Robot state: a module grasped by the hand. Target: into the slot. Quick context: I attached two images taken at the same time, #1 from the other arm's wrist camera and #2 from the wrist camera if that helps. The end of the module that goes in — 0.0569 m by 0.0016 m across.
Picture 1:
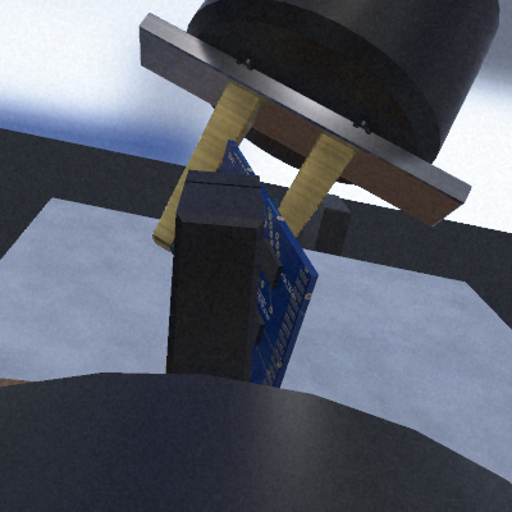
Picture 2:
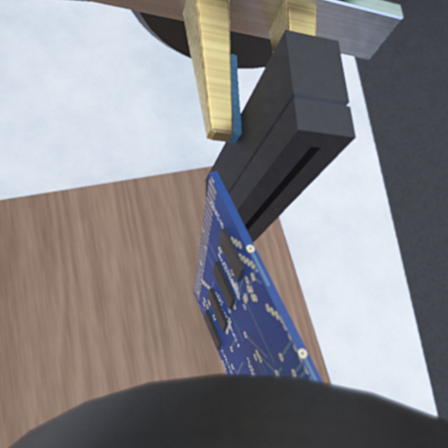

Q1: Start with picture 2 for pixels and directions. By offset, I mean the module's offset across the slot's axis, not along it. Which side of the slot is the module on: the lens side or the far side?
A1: the far side
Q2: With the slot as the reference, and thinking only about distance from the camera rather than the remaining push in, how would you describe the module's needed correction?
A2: Closer to the camera
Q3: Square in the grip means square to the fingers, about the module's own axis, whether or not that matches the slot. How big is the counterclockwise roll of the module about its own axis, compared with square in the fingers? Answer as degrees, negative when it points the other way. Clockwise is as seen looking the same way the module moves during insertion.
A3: -14
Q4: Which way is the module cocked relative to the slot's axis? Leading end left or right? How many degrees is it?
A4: left, 20°
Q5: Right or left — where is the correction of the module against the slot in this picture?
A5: Right
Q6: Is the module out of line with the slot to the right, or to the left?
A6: left
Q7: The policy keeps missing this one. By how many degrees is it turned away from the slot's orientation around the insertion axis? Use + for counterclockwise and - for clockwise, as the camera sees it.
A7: 7°
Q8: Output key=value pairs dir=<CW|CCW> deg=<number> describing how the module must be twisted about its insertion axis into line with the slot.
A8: dir=CW deg=7
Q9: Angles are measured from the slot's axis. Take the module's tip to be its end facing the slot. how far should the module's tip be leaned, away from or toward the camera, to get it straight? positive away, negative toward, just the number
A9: -8°
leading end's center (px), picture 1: (273, 397)
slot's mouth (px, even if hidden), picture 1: (209, 354)
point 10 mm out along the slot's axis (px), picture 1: (211, 327)
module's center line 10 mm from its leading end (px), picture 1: (257, 359)
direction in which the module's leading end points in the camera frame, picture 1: [0.20, 0.44, -0.88]
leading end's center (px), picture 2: (202, 243)
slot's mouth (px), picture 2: (265, 206)
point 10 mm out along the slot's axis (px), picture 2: (268, 245)
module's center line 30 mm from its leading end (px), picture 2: (252, 355)
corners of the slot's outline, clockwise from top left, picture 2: (310, 147), (320, 148), (235, 244), (228, 244)
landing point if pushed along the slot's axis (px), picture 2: (202, 220)
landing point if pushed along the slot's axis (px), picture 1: (275, 416)
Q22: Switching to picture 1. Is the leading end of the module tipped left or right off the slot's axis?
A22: right
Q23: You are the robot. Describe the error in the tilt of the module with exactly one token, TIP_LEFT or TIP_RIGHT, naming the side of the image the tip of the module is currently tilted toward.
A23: TIP_RIGHT
